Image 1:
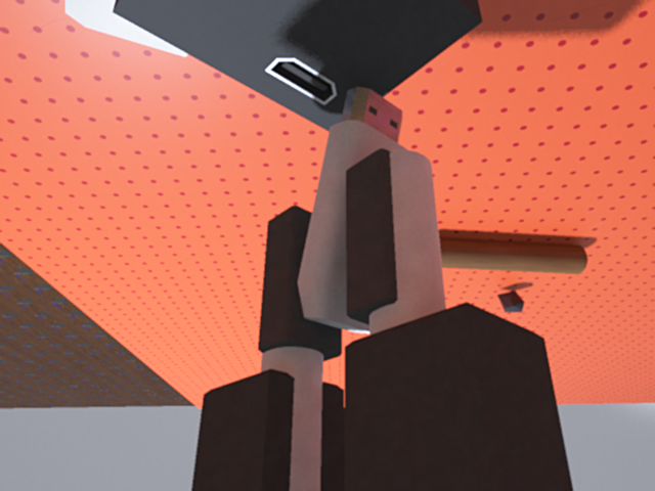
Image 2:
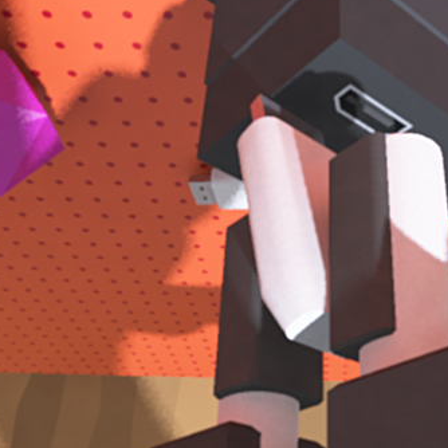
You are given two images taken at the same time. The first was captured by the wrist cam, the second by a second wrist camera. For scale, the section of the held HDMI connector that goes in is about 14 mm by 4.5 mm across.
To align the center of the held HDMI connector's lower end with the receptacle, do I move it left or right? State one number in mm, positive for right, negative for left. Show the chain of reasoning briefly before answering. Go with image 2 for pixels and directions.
Leading end at (283, 121), receptacle at (369, 114)
Gap along the axis ≈ 4.2 mm
Pushed straight in, it lands at (284, 103)
Its miss has a component of 85.5 px left
Scale that way ≈ 5.56 px/mm
Offset = 85.5 / 5.56 = 15.4 mm
So: 15.4
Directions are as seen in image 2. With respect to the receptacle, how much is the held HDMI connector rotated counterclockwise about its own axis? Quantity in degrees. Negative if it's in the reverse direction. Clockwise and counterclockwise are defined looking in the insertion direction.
-1
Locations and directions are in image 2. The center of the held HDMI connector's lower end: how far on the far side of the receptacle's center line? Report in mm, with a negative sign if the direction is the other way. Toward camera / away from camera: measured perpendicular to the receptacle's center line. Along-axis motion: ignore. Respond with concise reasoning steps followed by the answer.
Image 2: leading end at (283, 121), receptacle at (369, 114)
Image 1: leading end at (379, 102), receptacle at (305, 79)
Let g be the gap along the axis, d the offset away from image 2's camera, and s the offset to the right in image 2
s ≈ -15.4 mm
In image 2 it looks 0.7 mm out along the axis: 0.75 g + 0.66 d + 0.05 s = 0.7
In image 1 it looks 4.1 mm out along the axis: 0.71 g - 0.71 d + 0.04 s = 4.1
Solving: g = 4.2 mm, d = -2.5 mm
So: -2.5
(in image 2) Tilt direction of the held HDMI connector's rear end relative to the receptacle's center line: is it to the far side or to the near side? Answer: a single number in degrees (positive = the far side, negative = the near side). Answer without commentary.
-13
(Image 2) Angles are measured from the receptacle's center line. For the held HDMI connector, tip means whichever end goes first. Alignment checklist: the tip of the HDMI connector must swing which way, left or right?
right
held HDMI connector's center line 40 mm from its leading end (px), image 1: (345, 287)
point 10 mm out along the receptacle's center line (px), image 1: (304, 116)
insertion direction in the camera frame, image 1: [-0.01, -0.88, 0.47]
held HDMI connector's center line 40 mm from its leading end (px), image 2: (324, 293)
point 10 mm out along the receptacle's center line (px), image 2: (370, 158)
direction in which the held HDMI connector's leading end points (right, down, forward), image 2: [-0.16, -0.72, 0.67]
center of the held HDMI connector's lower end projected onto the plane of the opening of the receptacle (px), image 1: (378, 87)
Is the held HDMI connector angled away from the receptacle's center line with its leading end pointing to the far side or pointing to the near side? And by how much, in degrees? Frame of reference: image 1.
near side, 13 degrees
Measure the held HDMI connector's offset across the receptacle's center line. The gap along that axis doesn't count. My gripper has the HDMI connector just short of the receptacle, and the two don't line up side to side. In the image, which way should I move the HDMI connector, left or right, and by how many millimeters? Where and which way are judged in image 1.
Left, 15.3 mm
